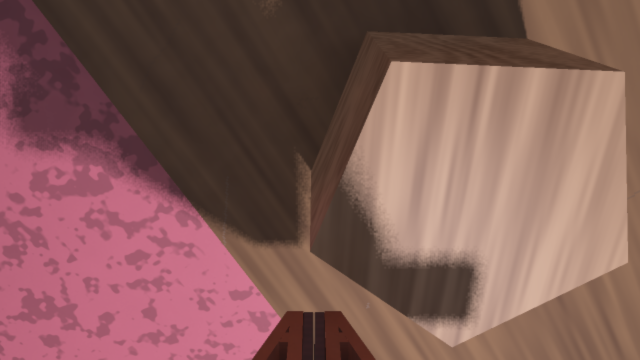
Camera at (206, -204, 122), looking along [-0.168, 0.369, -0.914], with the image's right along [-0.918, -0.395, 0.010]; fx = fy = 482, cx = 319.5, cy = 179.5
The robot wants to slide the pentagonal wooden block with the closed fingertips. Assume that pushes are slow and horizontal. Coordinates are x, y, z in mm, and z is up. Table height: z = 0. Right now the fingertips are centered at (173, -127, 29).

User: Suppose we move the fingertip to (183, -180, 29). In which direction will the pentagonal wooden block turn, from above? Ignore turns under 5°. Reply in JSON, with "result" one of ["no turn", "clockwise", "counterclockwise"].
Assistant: {"result": "clockwise"}
